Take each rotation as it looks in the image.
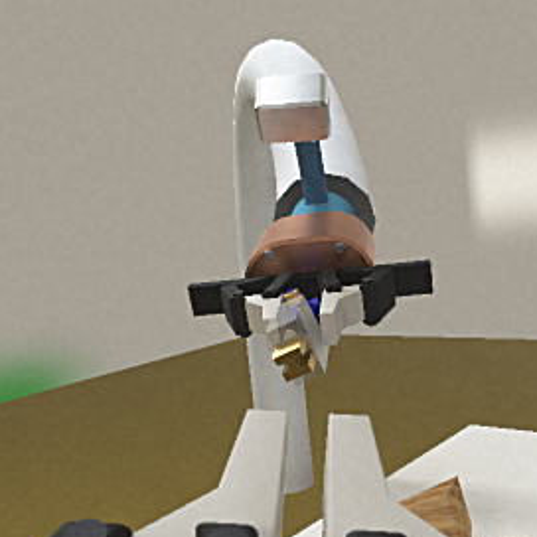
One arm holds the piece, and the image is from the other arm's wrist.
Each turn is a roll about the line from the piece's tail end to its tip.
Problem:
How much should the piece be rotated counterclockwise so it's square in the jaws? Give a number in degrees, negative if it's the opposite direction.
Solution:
-19.8
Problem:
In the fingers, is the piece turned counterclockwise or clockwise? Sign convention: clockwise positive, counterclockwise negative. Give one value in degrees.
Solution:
-19.8
